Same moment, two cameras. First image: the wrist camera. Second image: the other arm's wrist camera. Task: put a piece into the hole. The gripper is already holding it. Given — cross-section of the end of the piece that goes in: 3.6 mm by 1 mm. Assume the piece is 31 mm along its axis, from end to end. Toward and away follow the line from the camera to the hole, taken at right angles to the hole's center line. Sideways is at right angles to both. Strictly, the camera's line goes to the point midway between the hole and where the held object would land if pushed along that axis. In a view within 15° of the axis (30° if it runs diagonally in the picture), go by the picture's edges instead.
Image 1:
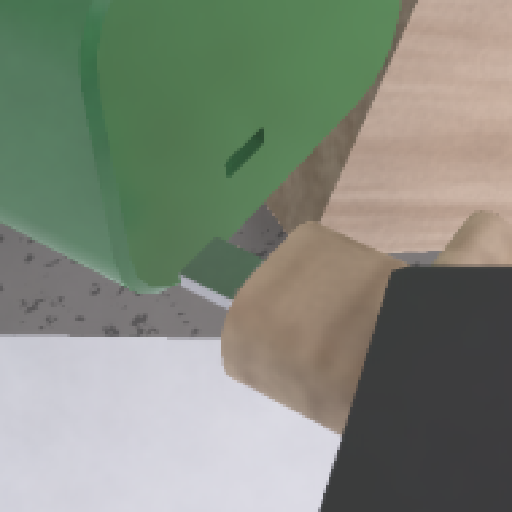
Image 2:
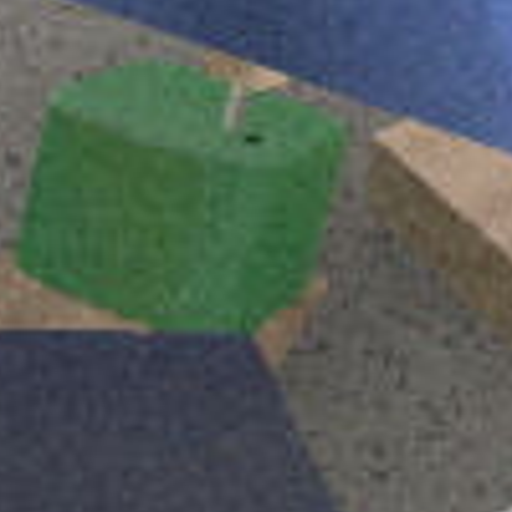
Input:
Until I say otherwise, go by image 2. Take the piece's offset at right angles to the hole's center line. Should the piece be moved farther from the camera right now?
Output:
Yes
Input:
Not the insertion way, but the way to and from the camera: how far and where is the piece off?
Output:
8 mm too close to the camera
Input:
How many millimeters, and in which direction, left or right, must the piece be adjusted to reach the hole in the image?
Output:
2 mm, right
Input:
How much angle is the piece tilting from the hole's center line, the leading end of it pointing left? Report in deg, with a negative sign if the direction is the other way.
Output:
0
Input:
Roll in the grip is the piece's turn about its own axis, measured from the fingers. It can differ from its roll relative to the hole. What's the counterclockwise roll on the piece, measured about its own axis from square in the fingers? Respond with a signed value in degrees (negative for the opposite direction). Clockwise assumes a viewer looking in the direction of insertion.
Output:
0
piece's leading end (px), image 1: (197, 260)
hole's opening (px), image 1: (245, 152)
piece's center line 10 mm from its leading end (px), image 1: (330, 325)
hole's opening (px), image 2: (252, 139)
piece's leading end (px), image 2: (232, 128)
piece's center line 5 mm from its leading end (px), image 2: (244, 83)
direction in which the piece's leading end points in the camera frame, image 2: [-0.22, 0.91, 0.35]
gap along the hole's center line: 3 mm
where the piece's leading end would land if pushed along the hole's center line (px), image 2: (225, 155)
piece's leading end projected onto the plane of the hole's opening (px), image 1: (161, 242)
